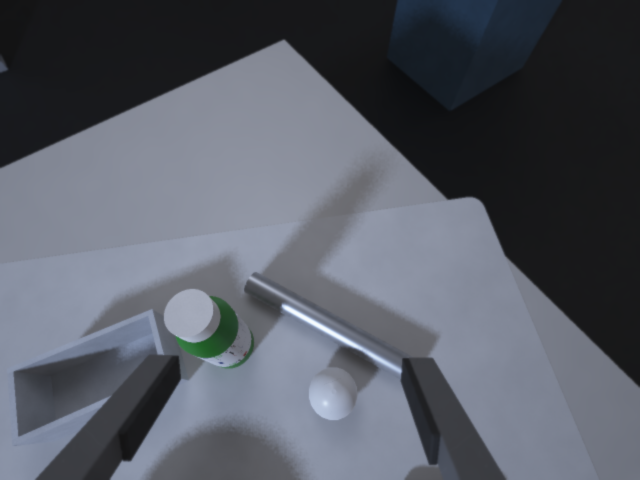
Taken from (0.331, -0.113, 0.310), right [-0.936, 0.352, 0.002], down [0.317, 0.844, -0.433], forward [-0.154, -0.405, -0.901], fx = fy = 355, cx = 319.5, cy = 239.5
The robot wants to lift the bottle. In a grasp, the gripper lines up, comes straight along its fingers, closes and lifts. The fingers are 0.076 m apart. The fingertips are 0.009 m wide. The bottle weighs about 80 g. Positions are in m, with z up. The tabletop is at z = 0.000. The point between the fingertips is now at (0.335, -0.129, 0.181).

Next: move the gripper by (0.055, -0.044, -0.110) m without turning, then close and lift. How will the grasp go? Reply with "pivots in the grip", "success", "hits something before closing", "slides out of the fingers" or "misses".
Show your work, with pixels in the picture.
Open fingertips: (143, 350) and (260, 351)
Their height above the table: 0.071 m
Way in: clear.
The fingers overlap it by 0.008 m from their tips.
They meet a corner or a slope.
That's too steep for friction to hold.
Answer: slides out of the fingers

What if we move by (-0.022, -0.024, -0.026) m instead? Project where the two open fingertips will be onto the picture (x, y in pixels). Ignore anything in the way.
(240, 302) and (410, 304)

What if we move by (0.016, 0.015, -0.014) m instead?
(159, 430) and (372, 432)

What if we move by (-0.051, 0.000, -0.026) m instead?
(318, 330) and (493, 332)
